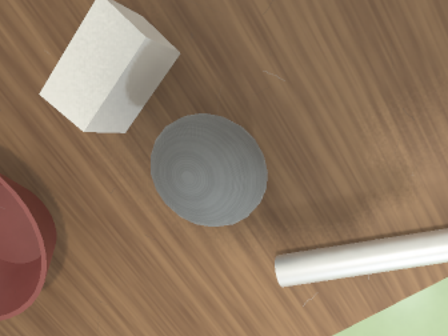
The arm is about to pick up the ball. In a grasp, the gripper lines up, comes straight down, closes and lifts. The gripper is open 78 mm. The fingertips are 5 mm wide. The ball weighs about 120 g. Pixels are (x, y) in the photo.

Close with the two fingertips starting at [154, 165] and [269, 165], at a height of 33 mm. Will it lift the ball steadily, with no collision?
Yes.
